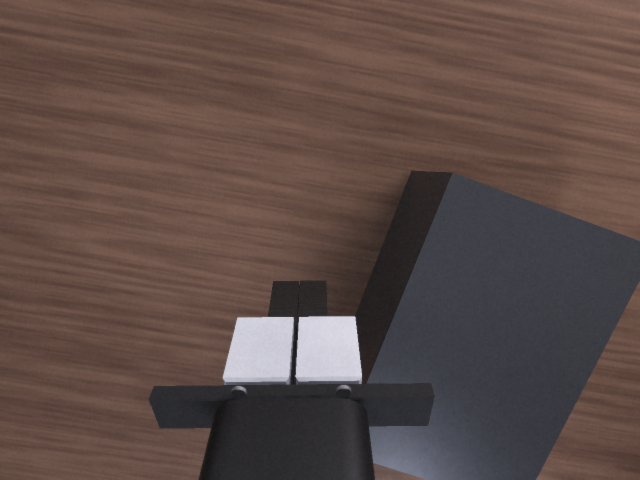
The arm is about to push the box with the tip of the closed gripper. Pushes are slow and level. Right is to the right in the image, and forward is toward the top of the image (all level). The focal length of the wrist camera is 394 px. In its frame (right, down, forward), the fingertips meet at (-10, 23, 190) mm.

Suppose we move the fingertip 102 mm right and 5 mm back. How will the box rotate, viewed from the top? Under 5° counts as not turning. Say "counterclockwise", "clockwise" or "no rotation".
clockwise
